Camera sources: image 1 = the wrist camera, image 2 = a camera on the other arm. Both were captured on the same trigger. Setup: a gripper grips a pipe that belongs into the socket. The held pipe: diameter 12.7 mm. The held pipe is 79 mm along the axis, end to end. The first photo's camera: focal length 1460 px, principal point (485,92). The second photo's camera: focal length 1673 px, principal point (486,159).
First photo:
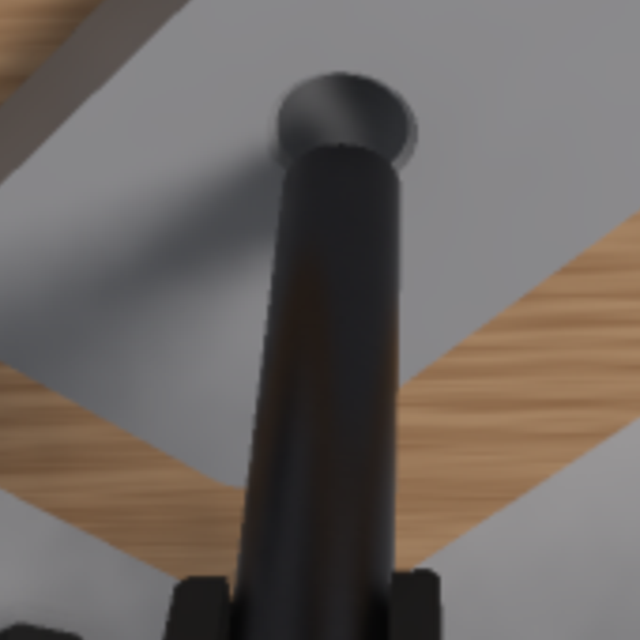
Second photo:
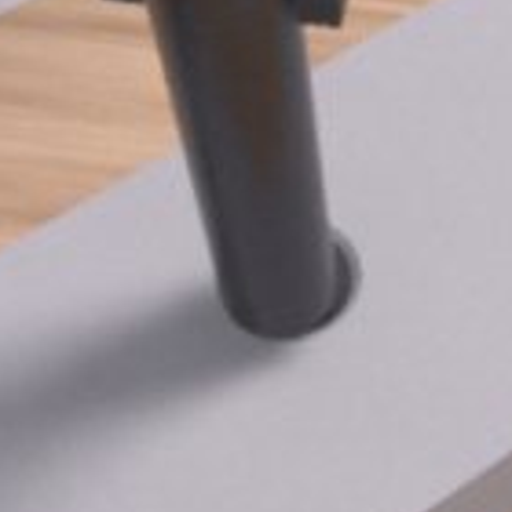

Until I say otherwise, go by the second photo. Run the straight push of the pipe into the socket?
No. Move the pipe 1.4 mm right and 3.6 mm to the far side. Then push it straight in.
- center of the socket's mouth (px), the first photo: (342,133)
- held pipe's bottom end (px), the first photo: (342,190)
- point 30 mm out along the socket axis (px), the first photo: (327,335)
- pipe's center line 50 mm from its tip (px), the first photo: (313,598)
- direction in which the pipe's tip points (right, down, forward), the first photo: [-0.03, -0.59, 0.80]
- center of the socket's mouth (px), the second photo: (289,277)
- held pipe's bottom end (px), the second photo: (278,286)
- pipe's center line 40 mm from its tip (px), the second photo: (239,81)
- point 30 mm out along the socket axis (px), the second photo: (264,135)
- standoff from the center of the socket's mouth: 5.0 mm
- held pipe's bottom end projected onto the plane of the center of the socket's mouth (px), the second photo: (282,306)
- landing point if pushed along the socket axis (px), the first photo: (344,160)
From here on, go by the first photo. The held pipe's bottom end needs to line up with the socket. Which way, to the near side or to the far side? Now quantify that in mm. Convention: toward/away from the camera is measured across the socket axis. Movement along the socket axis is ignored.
near side, 3.8 mm
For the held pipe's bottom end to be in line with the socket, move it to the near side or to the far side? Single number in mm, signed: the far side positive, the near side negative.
-3.8
